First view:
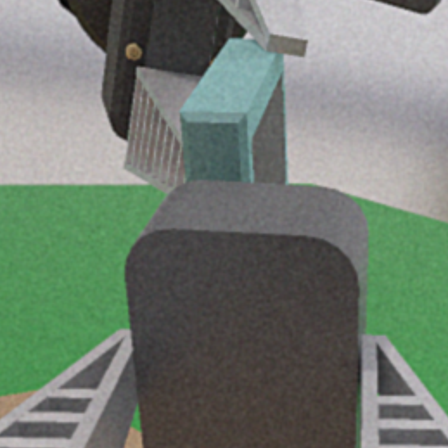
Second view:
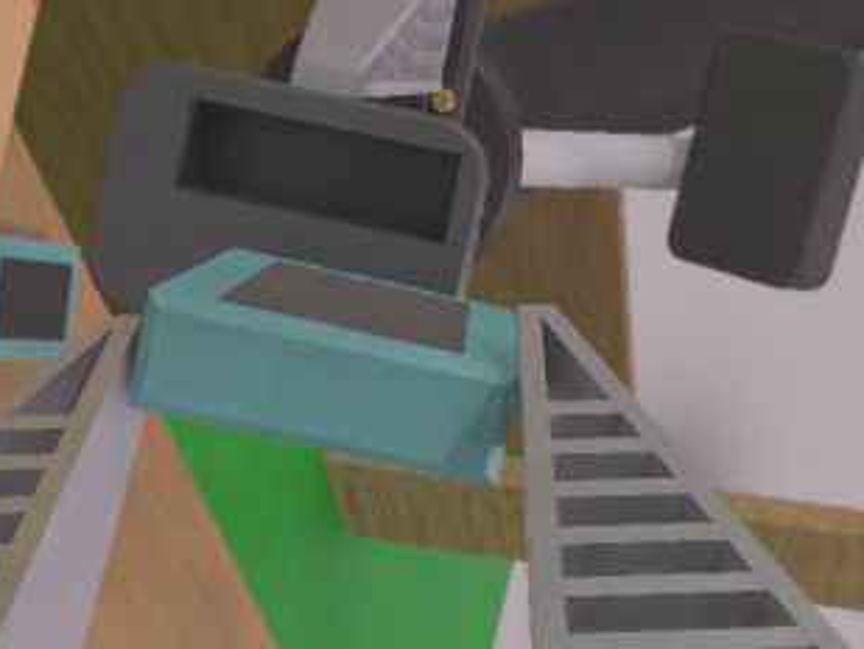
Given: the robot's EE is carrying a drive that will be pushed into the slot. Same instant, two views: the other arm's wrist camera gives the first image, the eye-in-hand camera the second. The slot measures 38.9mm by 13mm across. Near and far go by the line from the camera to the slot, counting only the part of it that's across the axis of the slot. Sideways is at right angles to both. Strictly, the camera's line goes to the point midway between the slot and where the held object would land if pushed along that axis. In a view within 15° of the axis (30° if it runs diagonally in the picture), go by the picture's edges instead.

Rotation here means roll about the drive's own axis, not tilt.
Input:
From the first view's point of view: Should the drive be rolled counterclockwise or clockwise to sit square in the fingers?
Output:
Clockwise

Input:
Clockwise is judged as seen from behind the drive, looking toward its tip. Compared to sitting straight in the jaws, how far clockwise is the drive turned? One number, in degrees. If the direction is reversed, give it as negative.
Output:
14

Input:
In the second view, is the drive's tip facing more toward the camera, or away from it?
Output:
Away

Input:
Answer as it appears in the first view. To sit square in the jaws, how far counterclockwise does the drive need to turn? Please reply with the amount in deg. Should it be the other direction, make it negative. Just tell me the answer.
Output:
-14

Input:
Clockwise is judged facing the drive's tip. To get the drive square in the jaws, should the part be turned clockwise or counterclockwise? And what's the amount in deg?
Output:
Clockwise, 14°
